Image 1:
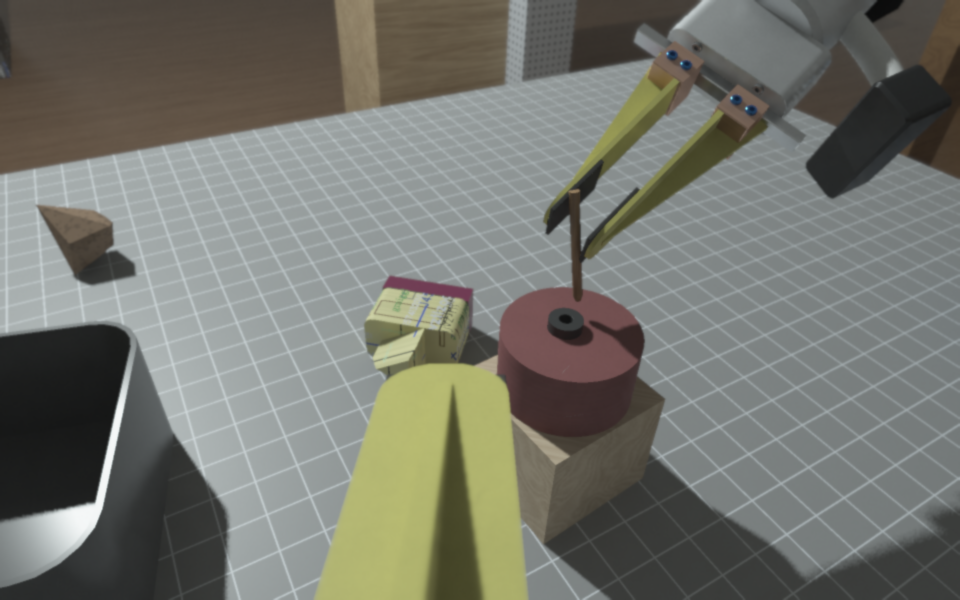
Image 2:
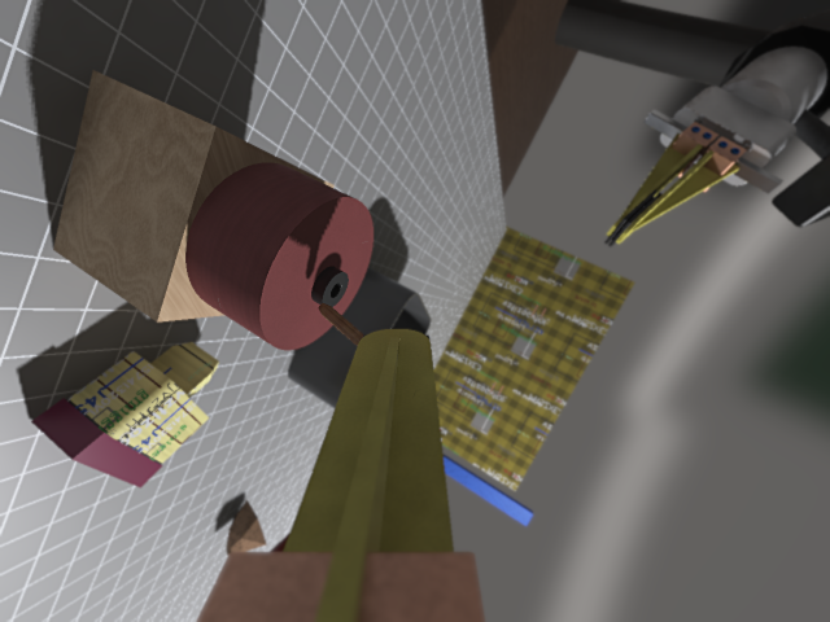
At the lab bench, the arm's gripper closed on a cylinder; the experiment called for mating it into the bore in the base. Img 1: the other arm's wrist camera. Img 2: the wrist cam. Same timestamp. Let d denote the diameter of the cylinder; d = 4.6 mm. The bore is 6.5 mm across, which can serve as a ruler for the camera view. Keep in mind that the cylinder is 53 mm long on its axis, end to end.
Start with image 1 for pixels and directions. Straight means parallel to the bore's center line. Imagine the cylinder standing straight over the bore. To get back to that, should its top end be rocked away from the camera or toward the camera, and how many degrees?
Toward the camera, 7 degrees.
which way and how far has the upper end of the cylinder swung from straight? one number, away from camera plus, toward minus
+7°
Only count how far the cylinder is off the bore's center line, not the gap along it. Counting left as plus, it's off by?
-4 mm
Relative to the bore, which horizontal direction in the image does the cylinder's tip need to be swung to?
Left
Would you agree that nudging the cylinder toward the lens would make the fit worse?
No
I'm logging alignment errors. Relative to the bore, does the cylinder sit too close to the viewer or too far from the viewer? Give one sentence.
It sits too far from the viewer.
